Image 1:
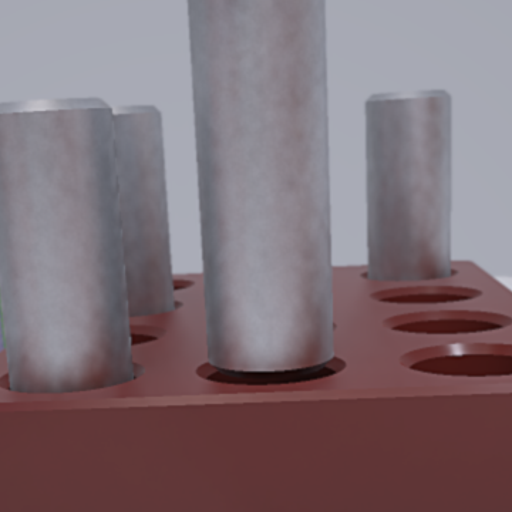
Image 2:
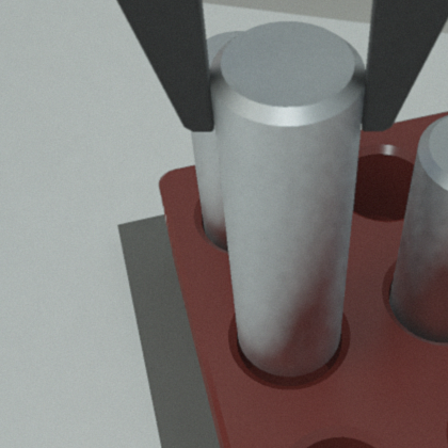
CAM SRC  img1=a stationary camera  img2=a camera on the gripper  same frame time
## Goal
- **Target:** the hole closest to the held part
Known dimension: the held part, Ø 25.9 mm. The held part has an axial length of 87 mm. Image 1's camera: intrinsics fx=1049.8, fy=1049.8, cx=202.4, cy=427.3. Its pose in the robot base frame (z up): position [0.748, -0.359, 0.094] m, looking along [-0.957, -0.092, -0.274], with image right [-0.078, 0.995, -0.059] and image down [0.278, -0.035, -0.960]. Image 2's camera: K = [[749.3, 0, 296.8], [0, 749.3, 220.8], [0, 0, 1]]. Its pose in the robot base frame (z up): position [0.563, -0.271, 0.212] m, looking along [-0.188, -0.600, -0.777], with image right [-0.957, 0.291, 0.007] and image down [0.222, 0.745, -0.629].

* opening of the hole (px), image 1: (270, 367)
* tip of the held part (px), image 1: (271, 366)
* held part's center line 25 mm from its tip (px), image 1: (266, 244)
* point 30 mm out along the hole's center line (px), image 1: (264, 219)
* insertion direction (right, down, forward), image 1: [0.06, 0.96, 0.27]
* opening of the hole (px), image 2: (289, 333)
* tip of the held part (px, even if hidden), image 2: (289, 334)
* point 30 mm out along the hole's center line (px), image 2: (289, 265)
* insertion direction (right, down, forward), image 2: [-0.01, 0.63, 0.78]
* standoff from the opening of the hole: 0.2 mm
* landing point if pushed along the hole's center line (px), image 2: (289, 334)
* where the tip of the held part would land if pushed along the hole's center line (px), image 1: (271, 367)
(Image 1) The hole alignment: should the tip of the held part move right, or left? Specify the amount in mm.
0.1 mm left
